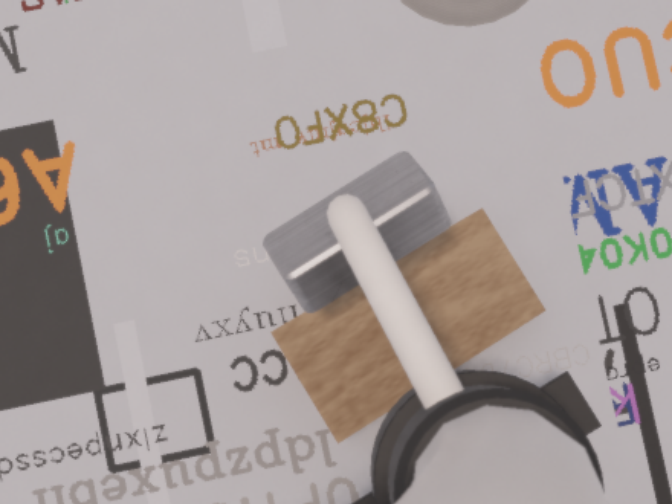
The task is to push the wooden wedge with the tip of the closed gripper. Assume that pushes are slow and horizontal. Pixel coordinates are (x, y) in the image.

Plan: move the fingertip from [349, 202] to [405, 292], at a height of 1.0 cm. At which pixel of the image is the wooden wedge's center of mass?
[381, 340]

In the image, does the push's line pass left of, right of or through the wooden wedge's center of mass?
Right of it

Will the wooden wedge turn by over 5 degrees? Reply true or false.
true
